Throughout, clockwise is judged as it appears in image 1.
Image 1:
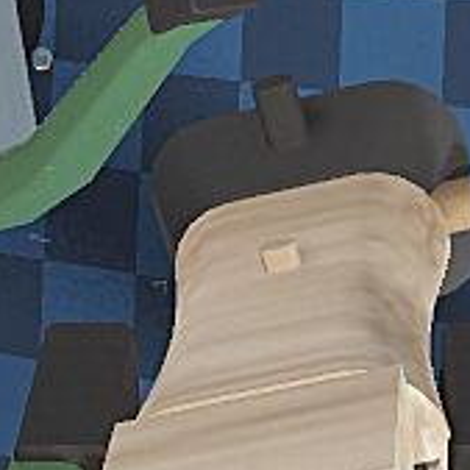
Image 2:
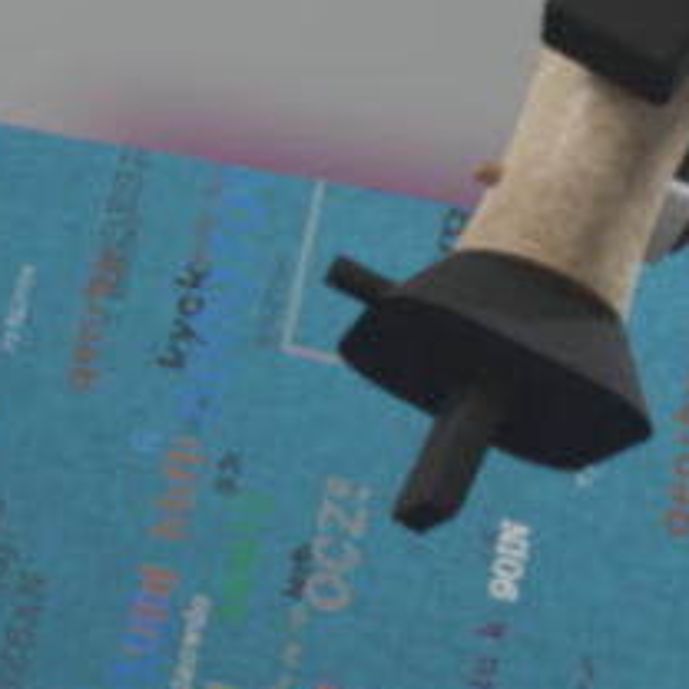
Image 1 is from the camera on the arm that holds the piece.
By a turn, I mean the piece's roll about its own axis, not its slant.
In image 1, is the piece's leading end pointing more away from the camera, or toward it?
away
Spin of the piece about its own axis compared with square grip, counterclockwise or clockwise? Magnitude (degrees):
counterclockwise, 15°
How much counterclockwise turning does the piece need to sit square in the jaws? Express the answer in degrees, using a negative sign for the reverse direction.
-15
